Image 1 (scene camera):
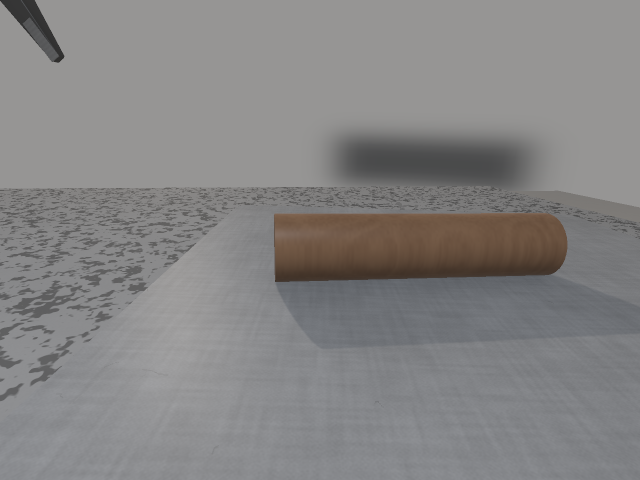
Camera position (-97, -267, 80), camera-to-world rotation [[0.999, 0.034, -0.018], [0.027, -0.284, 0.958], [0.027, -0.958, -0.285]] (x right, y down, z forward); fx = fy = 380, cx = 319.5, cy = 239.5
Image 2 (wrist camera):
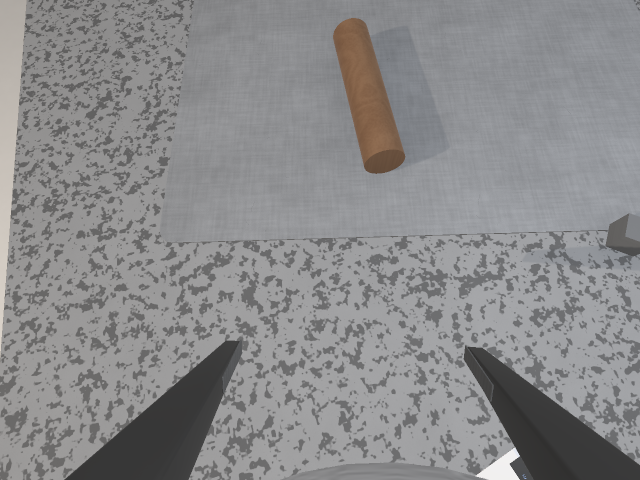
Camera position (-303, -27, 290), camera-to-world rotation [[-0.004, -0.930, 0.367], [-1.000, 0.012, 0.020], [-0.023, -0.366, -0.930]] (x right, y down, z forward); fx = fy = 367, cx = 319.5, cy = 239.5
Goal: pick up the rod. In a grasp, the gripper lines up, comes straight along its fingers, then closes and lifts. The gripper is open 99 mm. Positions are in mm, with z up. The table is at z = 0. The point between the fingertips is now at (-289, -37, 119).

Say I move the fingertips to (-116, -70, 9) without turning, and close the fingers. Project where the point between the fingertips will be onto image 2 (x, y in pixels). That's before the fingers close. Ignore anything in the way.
(374, 159)

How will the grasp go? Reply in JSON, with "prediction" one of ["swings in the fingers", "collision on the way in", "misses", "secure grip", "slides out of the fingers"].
{"prediction": "secure grip"}
